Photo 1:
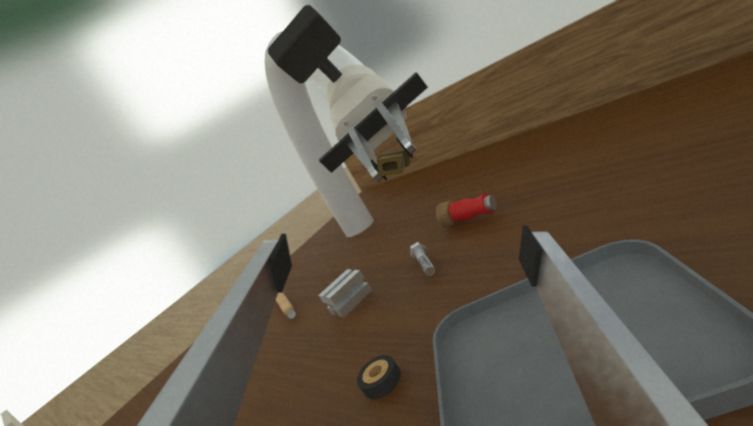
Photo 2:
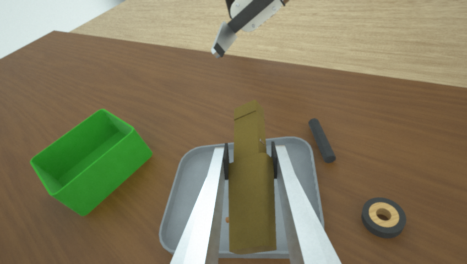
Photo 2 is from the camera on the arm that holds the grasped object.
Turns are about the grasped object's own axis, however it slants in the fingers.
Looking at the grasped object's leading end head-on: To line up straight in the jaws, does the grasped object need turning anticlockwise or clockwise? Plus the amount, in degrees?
31° anticlockwise
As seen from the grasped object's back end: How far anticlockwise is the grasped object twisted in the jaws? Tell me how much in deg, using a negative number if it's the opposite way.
+31
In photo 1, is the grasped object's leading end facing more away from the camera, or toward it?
toward
